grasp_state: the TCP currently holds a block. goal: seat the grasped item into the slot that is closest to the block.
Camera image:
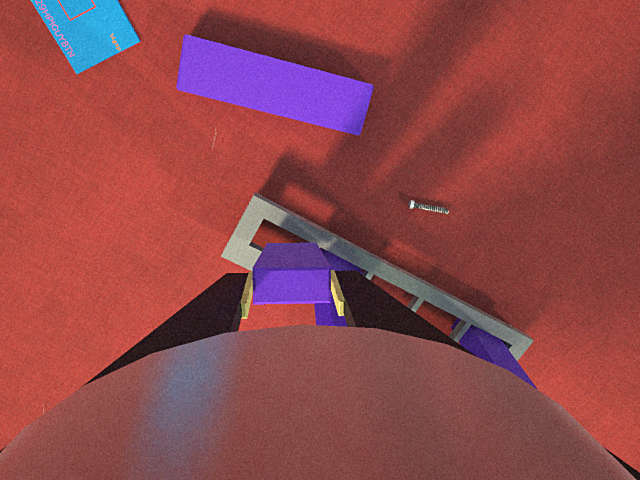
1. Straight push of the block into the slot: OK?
Not yet. Tilt the block's back end 17° away from the camera, pivoting on its tip. Roll it 29° clockwise, as seen from its back end. Shift the block 5 mm left and 2 mm toward the camera. Then guide it straight in.
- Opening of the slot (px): (282, 244)
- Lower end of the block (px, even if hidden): (291, 254)
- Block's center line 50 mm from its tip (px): (292, 268)
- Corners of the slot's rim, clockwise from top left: (263, 218), (315, 244), (299, 270), (248, 245)
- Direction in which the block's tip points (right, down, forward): [-0.06, -0.08, 0.99]
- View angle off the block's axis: 6°
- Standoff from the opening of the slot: 7 mm
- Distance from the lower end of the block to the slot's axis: 5 mm
